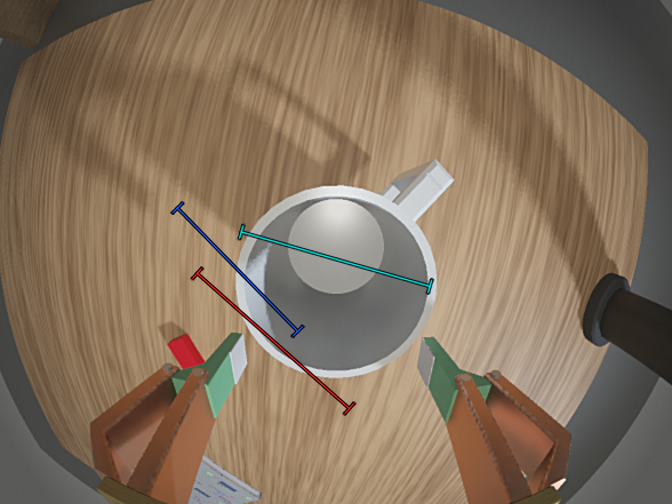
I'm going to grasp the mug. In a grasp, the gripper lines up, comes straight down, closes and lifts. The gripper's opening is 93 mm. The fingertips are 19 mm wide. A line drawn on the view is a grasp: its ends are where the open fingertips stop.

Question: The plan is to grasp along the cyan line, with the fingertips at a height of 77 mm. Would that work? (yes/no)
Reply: yes
